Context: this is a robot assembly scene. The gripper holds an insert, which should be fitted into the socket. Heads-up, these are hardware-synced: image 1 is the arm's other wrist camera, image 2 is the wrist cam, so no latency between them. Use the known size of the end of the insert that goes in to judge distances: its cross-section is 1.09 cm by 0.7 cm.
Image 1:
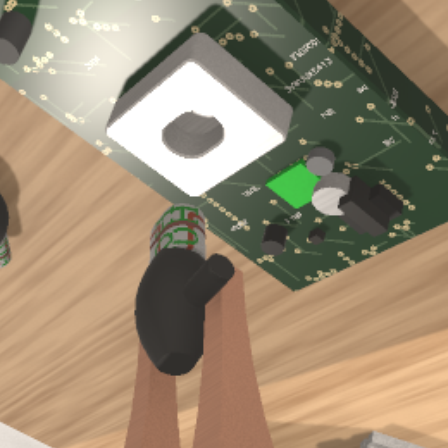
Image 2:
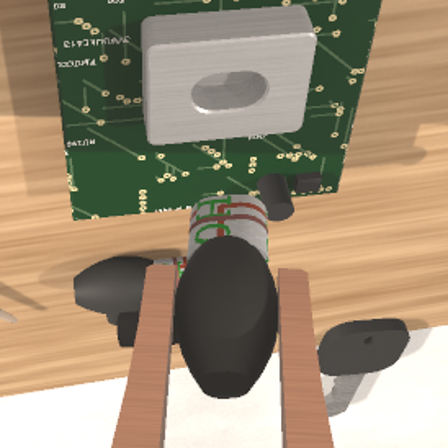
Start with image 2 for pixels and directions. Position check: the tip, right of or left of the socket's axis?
left
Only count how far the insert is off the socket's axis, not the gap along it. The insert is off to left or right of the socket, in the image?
Left
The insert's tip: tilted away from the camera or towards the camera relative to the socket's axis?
away
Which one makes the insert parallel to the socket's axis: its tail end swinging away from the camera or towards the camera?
away
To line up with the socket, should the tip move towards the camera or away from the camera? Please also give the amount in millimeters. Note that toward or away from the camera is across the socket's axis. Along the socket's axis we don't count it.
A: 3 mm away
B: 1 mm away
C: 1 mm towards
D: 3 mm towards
B
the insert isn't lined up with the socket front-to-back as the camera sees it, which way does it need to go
back, away from the camera
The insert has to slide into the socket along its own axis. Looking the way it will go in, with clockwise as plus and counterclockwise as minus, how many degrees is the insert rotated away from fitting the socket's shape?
-11°
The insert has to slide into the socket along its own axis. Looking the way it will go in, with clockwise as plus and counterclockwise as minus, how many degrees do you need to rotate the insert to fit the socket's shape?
+11°
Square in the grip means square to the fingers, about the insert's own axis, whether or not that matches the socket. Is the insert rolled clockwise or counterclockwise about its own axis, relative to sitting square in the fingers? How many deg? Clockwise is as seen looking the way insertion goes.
counterclockwise, 9°
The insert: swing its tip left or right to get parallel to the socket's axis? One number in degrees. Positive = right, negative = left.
-10
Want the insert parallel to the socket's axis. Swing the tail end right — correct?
yes
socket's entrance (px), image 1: (192, 135)
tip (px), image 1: (177, 225)
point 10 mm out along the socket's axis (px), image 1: (179, 176)
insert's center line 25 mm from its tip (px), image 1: (176, 351)
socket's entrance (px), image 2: (229, 93)
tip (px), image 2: (228, 212)
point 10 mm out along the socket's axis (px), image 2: (241, 139)
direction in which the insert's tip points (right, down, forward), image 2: [0.05, -0.58, 0.81]
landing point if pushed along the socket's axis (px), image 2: (202, 94)
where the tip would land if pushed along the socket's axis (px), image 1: (208, 124)
